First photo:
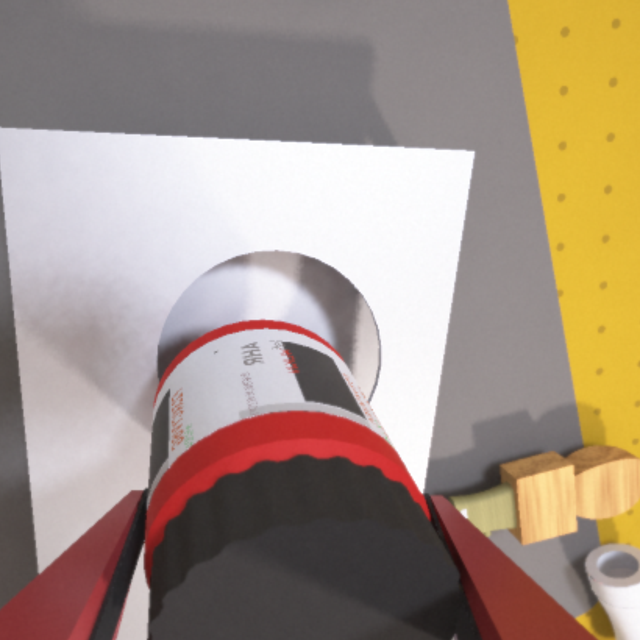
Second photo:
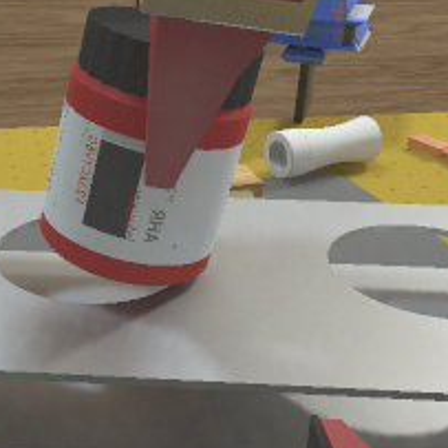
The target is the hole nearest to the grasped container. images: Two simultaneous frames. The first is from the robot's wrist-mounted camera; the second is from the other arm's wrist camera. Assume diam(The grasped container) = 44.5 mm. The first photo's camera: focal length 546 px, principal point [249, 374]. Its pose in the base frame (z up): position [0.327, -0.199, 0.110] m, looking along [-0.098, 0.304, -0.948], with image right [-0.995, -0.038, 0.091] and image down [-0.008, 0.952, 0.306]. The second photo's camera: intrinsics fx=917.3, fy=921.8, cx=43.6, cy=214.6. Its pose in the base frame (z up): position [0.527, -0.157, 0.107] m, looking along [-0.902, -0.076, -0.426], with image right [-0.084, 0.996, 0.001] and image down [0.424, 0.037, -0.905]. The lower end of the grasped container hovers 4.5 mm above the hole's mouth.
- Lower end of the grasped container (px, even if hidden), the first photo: [254, 408]
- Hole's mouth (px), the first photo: [271, 365]
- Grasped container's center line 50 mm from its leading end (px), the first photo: [298, 593]
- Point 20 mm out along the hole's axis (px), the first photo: [284, 396]
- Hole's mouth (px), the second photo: [89, 253]
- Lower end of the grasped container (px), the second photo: [122, 246]
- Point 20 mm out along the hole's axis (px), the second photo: [90, 184]
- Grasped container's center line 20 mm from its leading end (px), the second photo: [139, 176]
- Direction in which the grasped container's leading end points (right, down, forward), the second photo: [-0.19, 0.90, 0.40]
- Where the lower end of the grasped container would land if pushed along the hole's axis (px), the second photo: [121, 262]
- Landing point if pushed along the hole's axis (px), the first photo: [252, 401]

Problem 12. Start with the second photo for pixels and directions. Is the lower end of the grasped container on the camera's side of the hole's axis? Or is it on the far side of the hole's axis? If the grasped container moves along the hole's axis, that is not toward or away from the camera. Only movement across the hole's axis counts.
Camera's side

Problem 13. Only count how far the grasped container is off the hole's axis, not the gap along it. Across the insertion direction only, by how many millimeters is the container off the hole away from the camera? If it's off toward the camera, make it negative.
-3.9 mm

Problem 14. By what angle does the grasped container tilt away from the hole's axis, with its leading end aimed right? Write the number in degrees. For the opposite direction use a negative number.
-11

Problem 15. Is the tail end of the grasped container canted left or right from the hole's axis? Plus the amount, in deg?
Right, 11 deg

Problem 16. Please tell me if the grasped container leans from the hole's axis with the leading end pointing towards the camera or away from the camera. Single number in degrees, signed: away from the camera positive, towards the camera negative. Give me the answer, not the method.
-2

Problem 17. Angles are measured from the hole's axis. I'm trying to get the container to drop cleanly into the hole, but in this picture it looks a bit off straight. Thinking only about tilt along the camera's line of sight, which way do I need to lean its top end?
Toward the camera

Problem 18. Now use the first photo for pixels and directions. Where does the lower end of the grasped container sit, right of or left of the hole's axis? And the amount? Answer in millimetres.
Left, 6.6 mm
